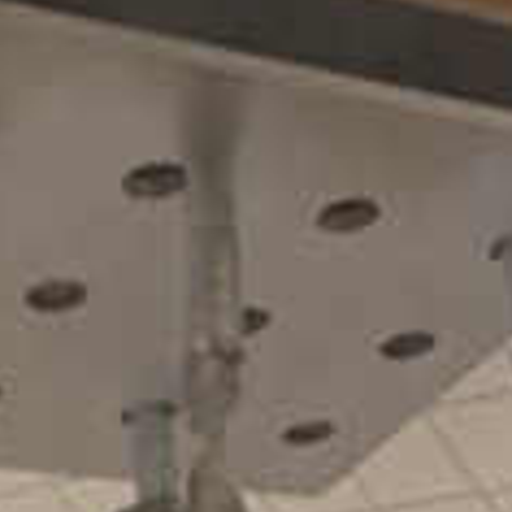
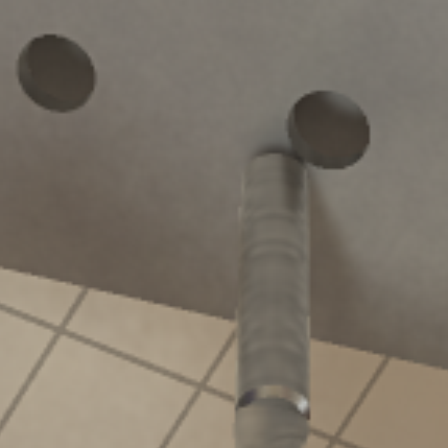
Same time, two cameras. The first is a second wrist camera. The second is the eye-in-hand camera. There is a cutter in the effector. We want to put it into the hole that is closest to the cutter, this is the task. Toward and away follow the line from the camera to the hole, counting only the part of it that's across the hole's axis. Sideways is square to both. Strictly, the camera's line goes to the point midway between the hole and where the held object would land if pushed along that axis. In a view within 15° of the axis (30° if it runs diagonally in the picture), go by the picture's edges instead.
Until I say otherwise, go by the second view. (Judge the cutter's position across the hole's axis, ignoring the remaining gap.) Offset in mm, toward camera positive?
-5.3 mm

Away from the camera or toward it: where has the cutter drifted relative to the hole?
Away from it

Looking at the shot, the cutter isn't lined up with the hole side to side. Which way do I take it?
Right

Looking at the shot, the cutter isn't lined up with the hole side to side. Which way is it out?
Left

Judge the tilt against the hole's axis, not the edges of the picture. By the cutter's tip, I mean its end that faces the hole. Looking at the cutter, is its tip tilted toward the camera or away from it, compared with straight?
toward

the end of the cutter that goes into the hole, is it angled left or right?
left
